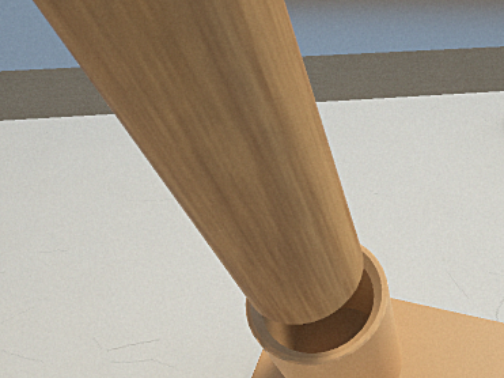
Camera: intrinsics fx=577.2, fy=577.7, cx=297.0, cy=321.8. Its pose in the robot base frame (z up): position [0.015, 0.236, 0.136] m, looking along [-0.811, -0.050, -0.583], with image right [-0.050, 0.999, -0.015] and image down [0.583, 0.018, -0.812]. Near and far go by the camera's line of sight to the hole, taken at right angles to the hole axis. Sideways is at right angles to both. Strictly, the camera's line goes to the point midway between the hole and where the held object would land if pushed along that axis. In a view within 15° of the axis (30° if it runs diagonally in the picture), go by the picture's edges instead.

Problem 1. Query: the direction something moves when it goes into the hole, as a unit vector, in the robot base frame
[-0.49, 0.19, -0.85]

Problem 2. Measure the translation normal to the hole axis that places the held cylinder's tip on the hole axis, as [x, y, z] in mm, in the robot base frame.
[0.0, 0.1, 0.0]

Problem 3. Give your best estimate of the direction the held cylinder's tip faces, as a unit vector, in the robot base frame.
[-0.46, 0.23, -0.86]

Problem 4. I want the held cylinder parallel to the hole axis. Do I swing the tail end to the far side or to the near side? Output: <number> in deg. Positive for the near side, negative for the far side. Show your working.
If it were straight, the held cylinder would be seen about 32° from end-on
It's seen about 35° from end-on
Its tail end leans 35 - 32 = 3° to the far side, so its tip points to the near side
Answer: 3

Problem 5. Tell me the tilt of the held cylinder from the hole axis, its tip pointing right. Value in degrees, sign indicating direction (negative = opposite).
1

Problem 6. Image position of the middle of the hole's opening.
(314, 295)

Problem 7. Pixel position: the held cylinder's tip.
(302, 268)

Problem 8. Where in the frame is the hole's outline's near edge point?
(336, 344)

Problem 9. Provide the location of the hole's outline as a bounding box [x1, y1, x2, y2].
[258, 245, 372, 349]

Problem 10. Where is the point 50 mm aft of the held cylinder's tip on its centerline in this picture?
(206, 77)

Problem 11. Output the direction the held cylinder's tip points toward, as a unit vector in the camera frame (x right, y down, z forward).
[0.27, 0.44, 0.86]

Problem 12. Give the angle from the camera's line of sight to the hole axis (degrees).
30°

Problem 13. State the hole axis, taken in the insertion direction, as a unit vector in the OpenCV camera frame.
[0.23, 0.41, 0.88]

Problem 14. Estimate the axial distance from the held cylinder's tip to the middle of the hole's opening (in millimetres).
12.6 mm

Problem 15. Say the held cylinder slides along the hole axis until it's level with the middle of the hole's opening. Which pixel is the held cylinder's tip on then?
(314, 295)

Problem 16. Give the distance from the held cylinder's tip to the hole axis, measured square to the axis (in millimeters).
0.1 mm
